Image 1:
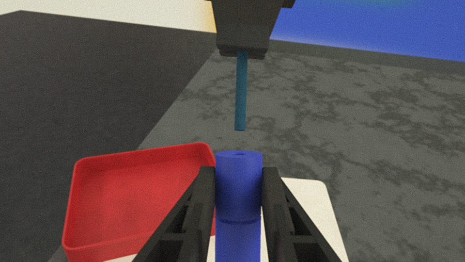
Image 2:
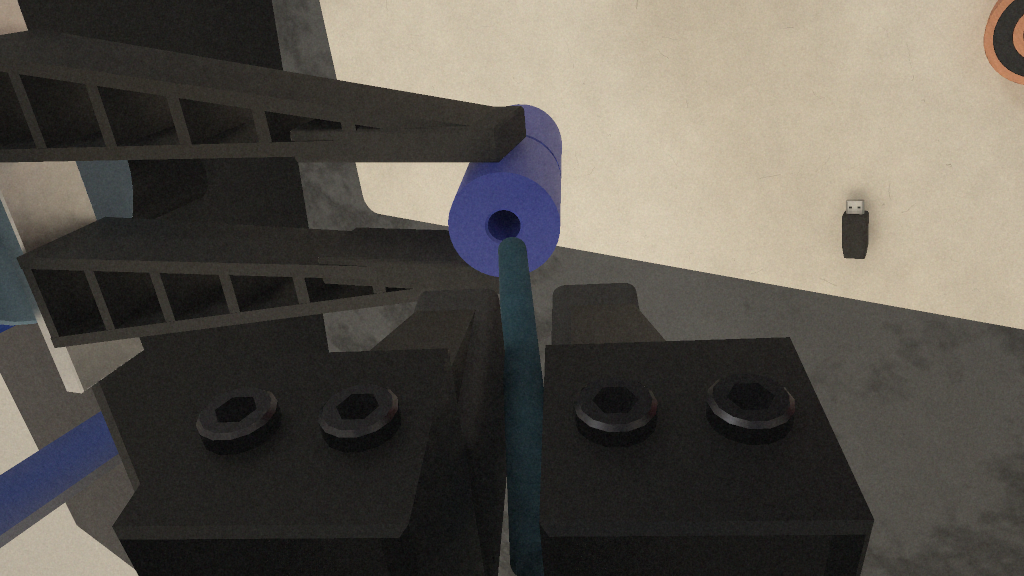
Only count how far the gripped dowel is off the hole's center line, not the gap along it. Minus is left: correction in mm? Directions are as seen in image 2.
-2.0 mm

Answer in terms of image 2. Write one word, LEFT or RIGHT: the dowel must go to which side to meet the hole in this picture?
LEFT

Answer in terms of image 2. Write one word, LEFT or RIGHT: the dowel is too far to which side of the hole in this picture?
RIGHT

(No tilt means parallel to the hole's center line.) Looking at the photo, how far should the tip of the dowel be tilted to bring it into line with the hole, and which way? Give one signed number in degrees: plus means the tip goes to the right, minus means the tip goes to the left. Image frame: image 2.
6°
